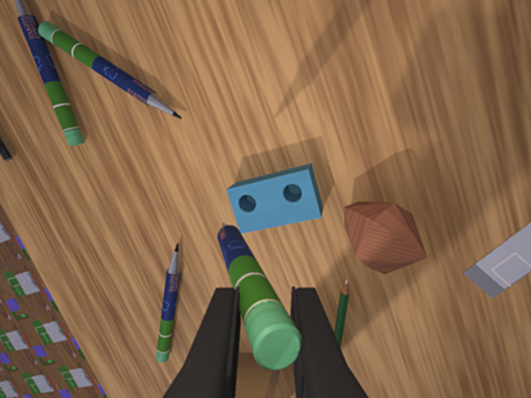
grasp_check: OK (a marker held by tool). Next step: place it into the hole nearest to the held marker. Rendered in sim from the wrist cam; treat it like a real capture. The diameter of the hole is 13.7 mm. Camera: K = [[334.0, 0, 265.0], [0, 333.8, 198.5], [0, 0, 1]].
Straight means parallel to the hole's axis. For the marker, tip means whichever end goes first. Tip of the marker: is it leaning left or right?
Left.
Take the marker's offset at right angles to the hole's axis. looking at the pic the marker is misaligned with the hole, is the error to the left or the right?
to the left
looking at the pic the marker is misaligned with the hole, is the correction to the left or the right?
to the right
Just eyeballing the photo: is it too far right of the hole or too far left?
It's too far left.
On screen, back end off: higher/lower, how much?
Higher, 7°
